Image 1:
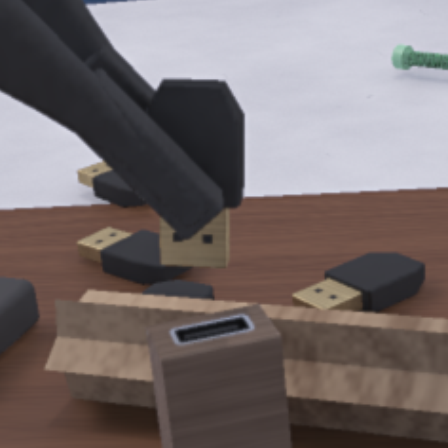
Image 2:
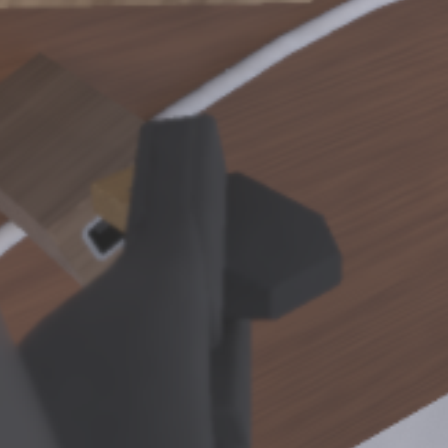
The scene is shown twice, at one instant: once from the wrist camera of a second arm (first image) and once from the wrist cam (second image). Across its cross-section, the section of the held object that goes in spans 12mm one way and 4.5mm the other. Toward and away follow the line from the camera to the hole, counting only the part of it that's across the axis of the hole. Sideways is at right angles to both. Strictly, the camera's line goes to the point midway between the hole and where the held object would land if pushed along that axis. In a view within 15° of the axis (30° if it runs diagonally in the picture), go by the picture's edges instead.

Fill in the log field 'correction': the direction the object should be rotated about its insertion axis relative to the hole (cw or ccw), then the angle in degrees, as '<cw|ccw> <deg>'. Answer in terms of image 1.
ccw 22
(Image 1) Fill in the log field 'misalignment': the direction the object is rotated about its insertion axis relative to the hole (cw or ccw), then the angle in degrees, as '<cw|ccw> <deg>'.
cw 22
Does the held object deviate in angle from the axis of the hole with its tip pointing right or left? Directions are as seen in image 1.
left
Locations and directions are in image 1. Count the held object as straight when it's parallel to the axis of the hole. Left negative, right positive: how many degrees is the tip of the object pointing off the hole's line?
-5°
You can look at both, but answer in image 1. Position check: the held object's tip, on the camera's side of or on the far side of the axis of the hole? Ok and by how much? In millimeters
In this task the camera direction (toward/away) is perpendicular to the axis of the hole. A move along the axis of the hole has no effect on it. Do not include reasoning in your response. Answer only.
far side, 11.0 mm
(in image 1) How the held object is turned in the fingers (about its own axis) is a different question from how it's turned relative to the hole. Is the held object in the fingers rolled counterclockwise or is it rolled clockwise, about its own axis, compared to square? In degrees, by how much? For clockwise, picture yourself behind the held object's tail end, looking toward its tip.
clockwise, 10°
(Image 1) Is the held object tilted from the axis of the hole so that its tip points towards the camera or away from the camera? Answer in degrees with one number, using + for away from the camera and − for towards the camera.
1
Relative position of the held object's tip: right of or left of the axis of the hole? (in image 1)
left
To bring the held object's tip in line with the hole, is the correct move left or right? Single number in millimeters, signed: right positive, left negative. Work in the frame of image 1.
1.6
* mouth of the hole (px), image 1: x=212, y=329
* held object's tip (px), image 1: x=195, y=262
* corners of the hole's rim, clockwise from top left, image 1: x=173, y=330, x=243, y=316, x=251, y=329, x=179, y=343
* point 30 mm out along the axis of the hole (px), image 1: x=193, y=169
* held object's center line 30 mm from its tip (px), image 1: x=192, y=101
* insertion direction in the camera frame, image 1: [0.10, 0.90, 0.42]
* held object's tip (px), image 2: x=129, y=182
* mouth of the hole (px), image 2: x=128, y=216
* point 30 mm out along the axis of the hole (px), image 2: x=253, y=314
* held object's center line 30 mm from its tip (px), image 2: x=286, y=274
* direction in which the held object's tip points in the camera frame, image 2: [-0.66, -0.39, 0.64]
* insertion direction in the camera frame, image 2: [-0.59, -0.42, 0.69]
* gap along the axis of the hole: 8.4 mm
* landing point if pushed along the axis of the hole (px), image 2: x=97, y=158
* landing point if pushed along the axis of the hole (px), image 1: x=200, y=303
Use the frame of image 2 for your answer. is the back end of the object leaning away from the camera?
yes
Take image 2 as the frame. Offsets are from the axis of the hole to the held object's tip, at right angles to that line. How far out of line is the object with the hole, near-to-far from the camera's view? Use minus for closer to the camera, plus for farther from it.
-10.5 mm
